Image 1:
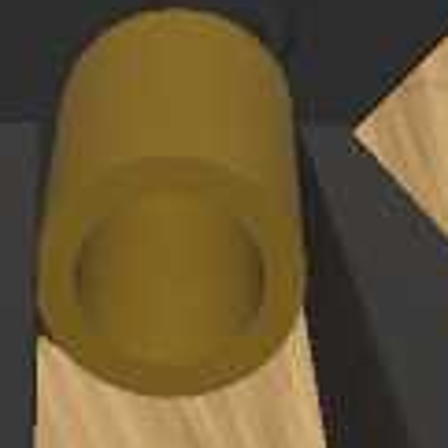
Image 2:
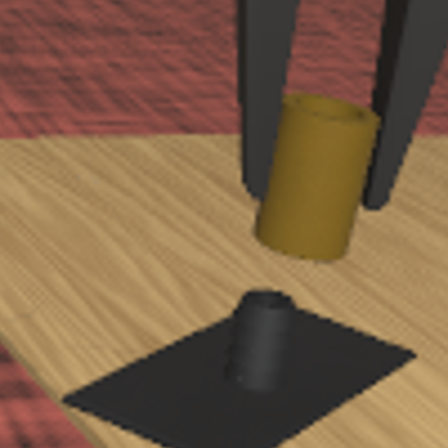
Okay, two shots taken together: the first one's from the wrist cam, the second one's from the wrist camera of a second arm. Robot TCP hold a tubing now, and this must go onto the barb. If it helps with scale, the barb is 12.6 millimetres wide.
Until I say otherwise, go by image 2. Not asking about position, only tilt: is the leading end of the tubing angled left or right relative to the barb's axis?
left
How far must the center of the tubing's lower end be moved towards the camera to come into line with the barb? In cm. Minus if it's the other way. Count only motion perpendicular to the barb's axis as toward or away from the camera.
0.33
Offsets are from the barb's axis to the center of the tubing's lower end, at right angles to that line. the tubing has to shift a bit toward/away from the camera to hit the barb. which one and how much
toward, 3.3 mm
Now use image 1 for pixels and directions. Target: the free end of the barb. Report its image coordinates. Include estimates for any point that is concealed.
(227, 40)
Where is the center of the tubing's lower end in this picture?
(175, 119)
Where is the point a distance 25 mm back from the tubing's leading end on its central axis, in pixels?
(169, 267)
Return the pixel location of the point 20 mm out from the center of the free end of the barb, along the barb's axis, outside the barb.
(238, 140)
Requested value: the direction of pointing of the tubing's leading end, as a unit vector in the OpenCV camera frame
[0.08, -0.52, 0.85]
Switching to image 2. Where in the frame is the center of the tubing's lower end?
(299, 243)
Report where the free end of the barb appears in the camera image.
(269, 298)
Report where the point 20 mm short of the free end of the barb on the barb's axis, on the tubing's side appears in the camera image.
(287, 200)
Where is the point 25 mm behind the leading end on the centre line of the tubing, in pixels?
(328, 118)
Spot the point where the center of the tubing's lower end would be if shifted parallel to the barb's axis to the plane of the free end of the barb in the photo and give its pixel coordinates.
(289, 296)
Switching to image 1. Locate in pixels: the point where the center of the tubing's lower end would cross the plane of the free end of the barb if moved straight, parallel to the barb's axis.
(172, 66)
